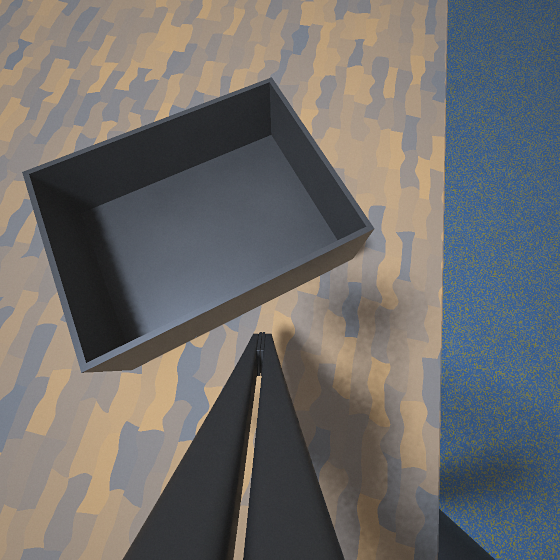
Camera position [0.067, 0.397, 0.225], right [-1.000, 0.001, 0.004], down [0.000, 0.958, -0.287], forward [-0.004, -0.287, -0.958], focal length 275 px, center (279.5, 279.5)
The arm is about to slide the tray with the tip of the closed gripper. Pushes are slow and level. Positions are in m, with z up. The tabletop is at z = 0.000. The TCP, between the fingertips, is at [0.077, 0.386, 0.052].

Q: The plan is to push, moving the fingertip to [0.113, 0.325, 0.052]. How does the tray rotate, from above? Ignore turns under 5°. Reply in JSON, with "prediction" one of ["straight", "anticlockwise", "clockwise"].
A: {"prediction": "straight"}

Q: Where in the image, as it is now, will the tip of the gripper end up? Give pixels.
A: [210, 251]
